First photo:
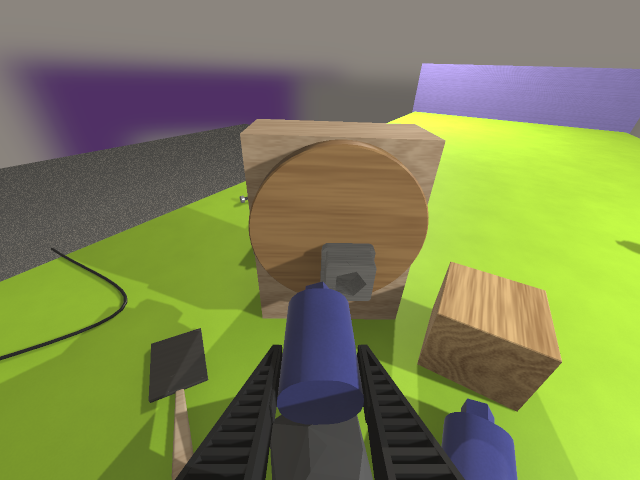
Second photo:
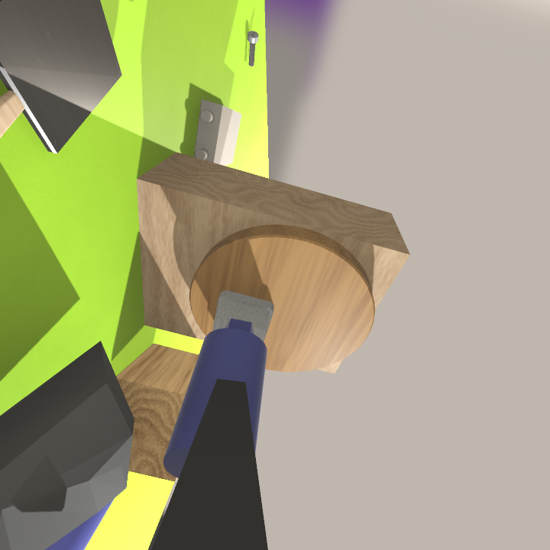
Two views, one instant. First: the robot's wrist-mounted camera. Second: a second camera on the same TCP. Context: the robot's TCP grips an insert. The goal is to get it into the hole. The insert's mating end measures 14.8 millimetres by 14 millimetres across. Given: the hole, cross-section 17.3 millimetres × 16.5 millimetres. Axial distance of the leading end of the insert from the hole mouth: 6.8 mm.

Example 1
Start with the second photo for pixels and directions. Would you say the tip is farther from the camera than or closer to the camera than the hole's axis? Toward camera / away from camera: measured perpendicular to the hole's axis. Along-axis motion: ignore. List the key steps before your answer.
The second photo: tip at (239, 329), hole at (236, 341)
The first photo: tip at (318, 292), hole at (349, 284)
Let g be the gap along the axis, d the offset away from the second photo's camera, and s the offset to the right in the second photo
s ≈ 0.0 mm
In the second photo it looks -5.1 mm out along the axis: 0.78 g + 0.62 d = -5.1
In the first photo it looks -16.3 mm across the axis (right is positive): 0.97 d + 0.24 s = -16.3
Solving: g = 6.8 mm, d = -16.8 mm
So: closer
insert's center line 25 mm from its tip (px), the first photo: (319, 332)
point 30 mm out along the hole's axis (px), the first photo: (357, 331)
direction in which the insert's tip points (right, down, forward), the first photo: [-0.02, -0.50, 0.87]
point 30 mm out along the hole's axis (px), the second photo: (219, 397)
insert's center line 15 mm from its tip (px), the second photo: (233, 357)
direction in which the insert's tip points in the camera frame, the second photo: [0.07, -0.61, 0.79]
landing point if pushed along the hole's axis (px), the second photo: (242, 318)
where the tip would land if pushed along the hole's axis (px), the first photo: (318, 283)
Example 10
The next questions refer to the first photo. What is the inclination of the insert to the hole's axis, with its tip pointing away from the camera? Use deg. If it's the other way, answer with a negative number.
+3
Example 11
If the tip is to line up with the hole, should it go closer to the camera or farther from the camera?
farther
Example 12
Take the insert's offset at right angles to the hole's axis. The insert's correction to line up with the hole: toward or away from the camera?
Away
